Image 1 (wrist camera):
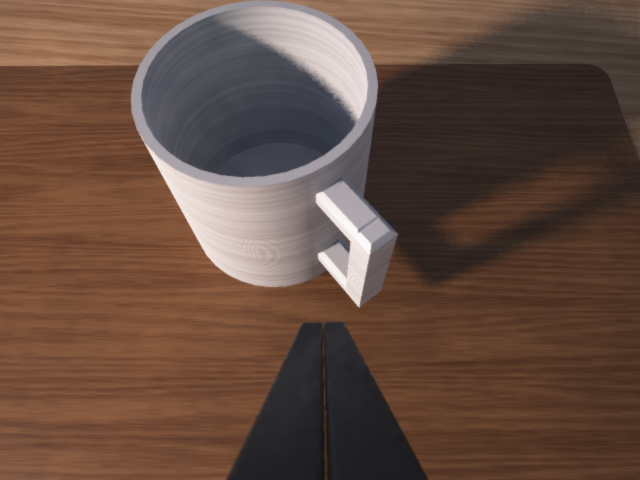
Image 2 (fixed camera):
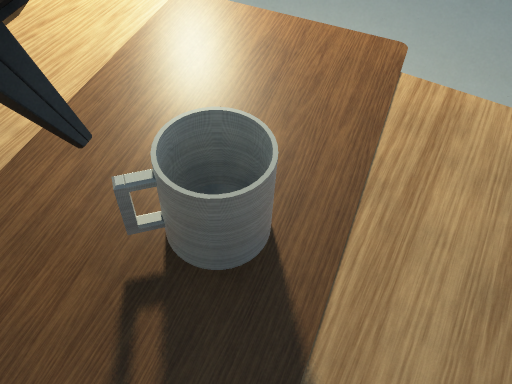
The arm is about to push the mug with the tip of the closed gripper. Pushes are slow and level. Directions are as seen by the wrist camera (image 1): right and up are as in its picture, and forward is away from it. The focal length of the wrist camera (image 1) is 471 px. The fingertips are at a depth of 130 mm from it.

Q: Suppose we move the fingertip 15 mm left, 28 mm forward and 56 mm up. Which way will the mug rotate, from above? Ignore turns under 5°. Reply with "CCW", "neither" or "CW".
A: neither

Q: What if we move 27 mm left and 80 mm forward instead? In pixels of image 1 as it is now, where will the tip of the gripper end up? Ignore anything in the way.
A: (261, 296)

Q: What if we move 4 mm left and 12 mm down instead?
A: (310, 373)

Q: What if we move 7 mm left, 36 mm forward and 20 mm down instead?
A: (301, 367)

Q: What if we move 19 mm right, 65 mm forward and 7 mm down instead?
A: (367, 316)
